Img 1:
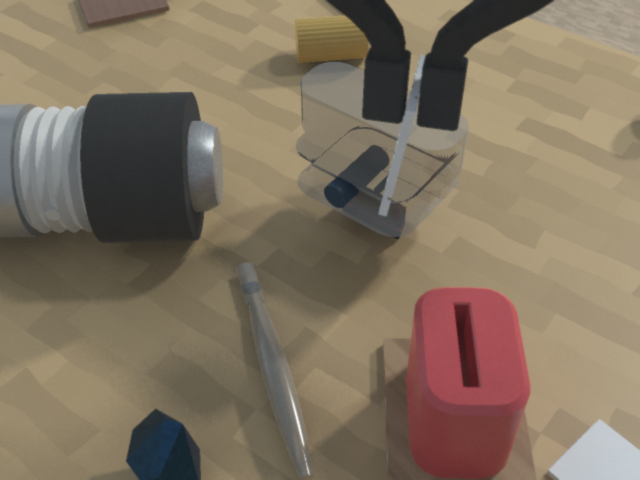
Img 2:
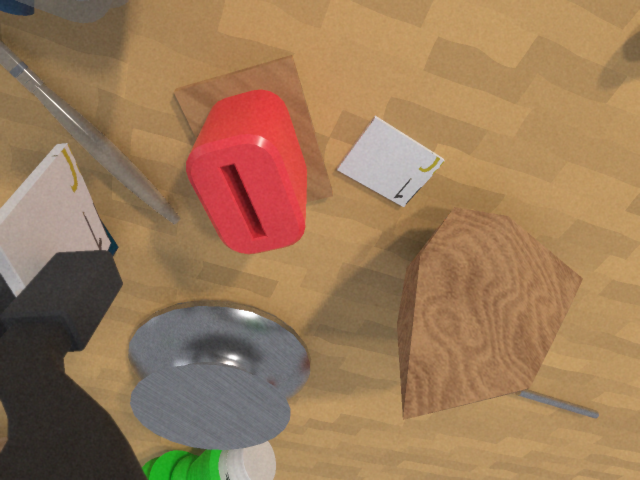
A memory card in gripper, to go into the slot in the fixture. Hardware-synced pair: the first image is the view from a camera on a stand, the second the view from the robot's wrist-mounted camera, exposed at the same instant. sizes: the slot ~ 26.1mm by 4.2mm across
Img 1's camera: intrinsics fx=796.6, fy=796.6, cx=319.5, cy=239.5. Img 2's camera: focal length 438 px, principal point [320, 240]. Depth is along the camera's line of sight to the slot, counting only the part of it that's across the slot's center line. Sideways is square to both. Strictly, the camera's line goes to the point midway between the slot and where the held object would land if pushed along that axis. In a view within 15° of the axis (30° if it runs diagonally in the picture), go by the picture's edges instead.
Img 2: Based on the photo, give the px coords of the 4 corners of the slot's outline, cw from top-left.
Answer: [219, 168], [233, 165], [265, 236], [253, 239]

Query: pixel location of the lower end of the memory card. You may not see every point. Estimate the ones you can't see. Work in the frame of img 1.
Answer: [389, 185]

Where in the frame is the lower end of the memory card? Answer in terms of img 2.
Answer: [86, 197]

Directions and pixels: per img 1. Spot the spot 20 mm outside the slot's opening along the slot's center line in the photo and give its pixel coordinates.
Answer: [476, 294]

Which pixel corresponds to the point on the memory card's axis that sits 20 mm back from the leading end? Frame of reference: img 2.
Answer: [52, 253]

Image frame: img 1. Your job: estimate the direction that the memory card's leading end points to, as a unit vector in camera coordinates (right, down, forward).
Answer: [-0.14, 0.69, 0.71]

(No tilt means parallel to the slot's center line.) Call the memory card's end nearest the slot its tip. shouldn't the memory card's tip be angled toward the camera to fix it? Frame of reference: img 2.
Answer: yes

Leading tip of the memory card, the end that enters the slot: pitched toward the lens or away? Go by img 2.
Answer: Away

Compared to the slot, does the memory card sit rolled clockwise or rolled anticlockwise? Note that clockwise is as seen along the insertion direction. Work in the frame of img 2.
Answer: Clockwise

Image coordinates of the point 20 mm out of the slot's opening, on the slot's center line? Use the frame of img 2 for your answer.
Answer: [234, 248]

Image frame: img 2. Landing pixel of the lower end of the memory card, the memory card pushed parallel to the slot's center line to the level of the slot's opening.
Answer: [132, 135]

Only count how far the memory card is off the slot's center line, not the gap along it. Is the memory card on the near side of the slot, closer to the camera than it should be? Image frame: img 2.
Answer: Yes

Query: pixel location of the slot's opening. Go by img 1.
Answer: [466, 343]

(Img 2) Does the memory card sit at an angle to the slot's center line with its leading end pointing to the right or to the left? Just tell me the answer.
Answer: Left

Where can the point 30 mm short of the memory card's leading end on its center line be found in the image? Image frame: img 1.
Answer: [416, 89]

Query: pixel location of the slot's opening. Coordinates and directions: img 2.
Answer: [244, 204]

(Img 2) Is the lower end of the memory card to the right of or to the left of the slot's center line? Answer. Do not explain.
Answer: Left

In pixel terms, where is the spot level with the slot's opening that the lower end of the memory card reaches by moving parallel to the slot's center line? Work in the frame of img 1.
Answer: [384, 260]

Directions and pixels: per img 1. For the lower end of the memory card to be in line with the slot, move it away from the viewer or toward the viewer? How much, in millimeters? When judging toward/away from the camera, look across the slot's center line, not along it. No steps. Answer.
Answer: Toward, 24.5 mm

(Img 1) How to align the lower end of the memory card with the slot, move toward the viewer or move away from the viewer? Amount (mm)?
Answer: Toward, 24.5 mm
